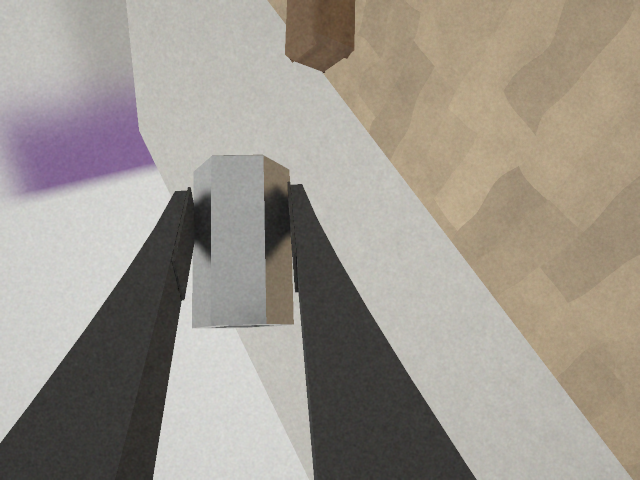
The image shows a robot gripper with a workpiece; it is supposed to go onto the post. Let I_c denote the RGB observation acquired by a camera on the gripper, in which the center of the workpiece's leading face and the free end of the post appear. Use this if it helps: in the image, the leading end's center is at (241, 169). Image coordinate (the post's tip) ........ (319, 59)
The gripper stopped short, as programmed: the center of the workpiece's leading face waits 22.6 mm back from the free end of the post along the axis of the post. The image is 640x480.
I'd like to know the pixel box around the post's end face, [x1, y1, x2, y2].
[289, 42, 349, 74]

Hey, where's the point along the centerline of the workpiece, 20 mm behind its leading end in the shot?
(242, 242)

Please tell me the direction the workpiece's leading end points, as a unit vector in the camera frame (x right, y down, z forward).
[-0.04, -0.98, 0.20]

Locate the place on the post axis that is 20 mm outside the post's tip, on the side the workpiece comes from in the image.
(316, 138)

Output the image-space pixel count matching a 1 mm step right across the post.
4.1

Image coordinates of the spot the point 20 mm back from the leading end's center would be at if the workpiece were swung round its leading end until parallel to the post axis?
(237, 243)

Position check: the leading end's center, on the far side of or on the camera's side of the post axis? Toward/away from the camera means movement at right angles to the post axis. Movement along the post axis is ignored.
far side

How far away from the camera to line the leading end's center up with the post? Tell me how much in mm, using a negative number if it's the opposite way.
-19.3

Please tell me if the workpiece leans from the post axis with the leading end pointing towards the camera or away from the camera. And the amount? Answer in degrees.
2 degrees away
